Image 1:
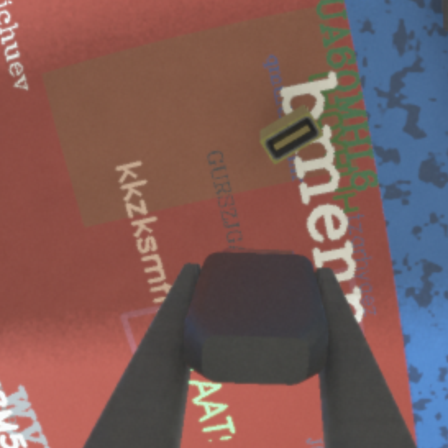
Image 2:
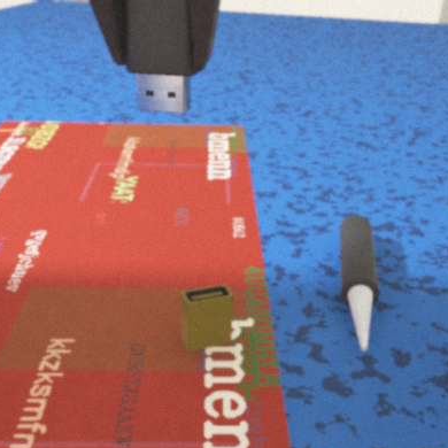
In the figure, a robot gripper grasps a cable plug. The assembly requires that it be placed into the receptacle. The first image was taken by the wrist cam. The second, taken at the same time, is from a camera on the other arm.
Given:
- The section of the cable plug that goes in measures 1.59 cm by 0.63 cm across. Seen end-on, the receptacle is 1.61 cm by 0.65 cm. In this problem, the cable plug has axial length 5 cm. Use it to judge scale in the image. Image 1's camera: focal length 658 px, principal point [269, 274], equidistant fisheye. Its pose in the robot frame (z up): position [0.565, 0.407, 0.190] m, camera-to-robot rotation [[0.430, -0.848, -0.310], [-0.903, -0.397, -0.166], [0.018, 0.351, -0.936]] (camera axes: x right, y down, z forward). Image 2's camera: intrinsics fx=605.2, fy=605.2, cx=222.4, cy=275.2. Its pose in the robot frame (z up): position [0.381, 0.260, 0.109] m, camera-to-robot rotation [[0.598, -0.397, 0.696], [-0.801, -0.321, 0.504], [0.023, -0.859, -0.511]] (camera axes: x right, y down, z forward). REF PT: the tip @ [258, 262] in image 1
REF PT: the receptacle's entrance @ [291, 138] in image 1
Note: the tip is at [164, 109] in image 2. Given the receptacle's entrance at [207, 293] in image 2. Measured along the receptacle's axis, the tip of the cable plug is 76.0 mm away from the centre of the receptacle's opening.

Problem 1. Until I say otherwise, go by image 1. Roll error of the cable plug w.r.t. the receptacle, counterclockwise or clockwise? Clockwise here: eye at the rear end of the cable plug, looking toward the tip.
Clockwise
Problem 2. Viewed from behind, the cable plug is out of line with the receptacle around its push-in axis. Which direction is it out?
Clockwise
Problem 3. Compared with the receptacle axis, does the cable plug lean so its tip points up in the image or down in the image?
Down
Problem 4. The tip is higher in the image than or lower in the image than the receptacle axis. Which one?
Lower
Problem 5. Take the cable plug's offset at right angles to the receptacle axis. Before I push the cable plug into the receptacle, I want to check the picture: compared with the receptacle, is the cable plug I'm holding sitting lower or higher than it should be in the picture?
lower
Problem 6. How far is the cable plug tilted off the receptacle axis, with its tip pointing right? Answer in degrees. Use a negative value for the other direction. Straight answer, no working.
+0.7
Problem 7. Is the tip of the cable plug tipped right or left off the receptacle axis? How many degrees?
Right, 0.7°
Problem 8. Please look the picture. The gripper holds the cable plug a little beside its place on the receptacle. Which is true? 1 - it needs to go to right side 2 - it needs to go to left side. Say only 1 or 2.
1
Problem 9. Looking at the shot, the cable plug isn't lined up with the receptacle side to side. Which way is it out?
Left
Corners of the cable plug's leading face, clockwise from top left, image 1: [222, 247], [295, 250], [294, 278], [221, 275]
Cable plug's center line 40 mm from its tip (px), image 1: [256, 334]
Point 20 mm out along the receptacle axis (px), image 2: [207, 249]
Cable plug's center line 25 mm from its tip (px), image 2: [162, 23]
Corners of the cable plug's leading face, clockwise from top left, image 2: [136, 109], [143, 105], [191, 109], [186, 113]
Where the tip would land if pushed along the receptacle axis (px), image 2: [169, 311]
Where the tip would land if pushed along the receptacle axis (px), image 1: [257, 185]
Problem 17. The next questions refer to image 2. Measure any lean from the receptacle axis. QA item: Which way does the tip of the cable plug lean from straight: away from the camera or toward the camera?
The tip leans 3.2° toward the camera.
